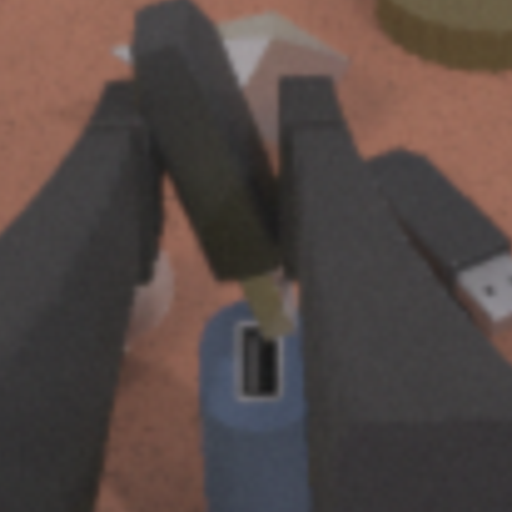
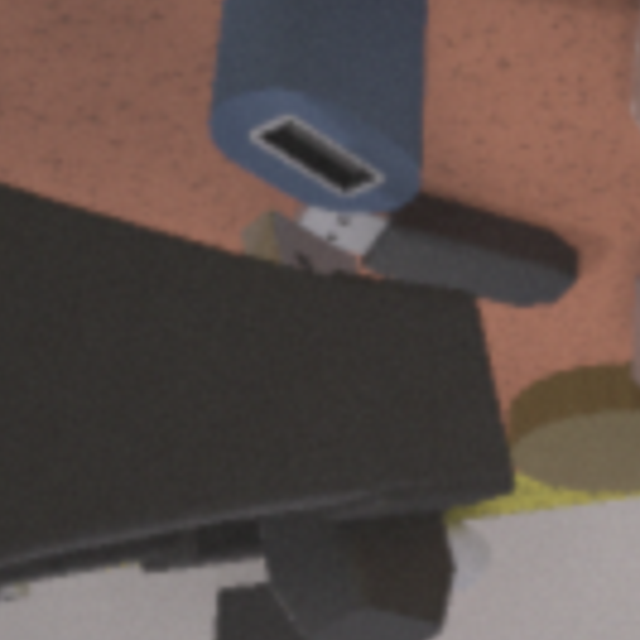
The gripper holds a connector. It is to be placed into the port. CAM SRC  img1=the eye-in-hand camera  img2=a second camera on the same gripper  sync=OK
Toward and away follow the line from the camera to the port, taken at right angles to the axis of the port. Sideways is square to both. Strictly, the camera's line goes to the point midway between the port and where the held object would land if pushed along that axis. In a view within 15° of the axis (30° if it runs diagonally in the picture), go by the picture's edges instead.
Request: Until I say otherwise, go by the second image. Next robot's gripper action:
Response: Tilt the connector's tail end 11° left and 13° farther from the camera, pivoting on its tip. Move the connector 1 mm right and 3 mm closer to the camera. Then push it straight in.
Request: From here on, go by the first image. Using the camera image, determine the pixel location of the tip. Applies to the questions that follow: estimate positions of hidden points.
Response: (279, 303)
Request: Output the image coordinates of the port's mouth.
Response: (259, 359)
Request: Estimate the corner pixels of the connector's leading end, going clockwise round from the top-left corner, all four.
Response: (263, 275), (293, 267), (296, 334), (264, 342)
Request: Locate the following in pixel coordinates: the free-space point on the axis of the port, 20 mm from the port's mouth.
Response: (255, 247)
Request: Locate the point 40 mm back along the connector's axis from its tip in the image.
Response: (179, 68)
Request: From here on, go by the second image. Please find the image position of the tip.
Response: (300, 243)
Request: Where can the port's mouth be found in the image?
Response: (319, 157)
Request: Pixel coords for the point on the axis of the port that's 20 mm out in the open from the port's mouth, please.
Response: (306, 322)
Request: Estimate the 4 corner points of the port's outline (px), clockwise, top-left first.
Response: (254, 135), (290, 119), (379, 178), (345, 192)
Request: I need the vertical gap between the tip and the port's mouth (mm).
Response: 9 mm
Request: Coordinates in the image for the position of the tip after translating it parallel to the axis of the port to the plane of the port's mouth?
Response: (306, 171)
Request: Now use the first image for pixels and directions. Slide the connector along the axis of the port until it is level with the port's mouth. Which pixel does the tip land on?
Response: (280, 353)
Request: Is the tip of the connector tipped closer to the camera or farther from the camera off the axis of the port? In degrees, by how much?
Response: 0°
